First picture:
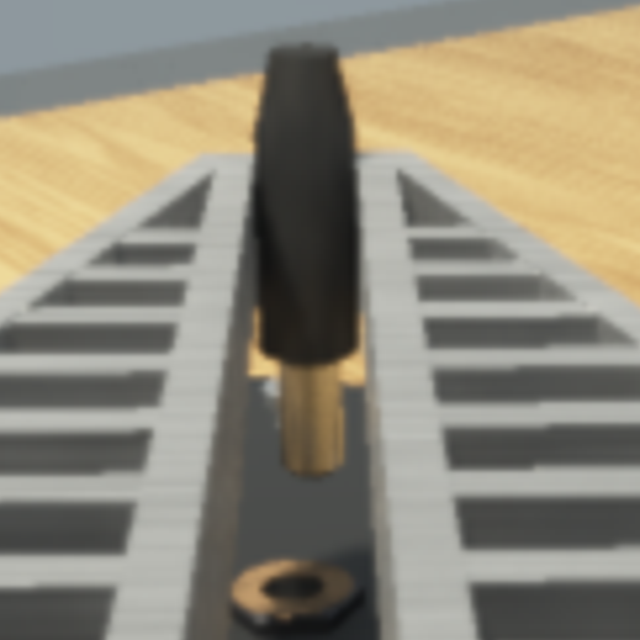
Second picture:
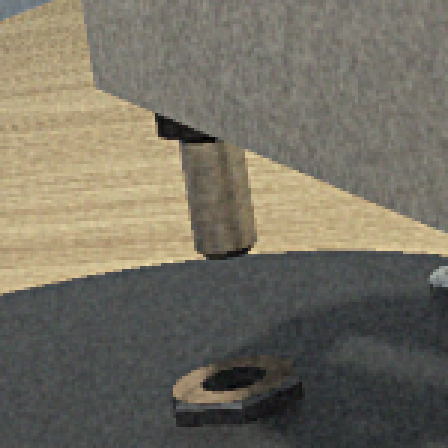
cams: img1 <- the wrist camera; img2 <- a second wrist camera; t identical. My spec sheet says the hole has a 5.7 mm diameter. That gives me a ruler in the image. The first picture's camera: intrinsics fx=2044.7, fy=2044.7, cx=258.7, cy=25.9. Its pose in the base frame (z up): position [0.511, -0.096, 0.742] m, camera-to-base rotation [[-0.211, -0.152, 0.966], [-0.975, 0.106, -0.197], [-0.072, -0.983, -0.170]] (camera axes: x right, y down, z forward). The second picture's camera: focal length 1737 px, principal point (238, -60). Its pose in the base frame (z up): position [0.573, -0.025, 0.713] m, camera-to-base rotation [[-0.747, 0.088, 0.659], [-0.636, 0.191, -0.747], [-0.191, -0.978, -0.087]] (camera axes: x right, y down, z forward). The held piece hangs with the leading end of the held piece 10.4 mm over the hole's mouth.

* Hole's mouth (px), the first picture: (292, 587)
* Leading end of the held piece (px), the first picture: (311, 469)
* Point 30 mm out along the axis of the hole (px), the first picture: (267, 255)
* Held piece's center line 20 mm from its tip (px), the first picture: (307, 246)
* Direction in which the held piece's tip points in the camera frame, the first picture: [0.02, 0.98, 0.18]
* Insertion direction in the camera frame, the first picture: [0.07, 0.98, 0.17]
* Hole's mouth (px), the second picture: (233, 379)
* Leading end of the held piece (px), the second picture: (227, 253)
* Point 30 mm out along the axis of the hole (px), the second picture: (164, 38)
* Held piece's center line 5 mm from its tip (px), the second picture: (219, 196)
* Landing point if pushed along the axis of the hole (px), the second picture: (250, 368)
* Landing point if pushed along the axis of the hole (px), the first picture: (319, 582)
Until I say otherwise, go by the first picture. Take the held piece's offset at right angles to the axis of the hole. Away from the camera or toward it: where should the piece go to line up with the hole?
Toward it
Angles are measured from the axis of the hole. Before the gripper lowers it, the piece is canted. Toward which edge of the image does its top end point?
Right
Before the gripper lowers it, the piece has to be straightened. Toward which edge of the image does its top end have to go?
Left
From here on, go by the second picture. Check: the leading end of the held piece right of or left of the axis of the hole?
Right
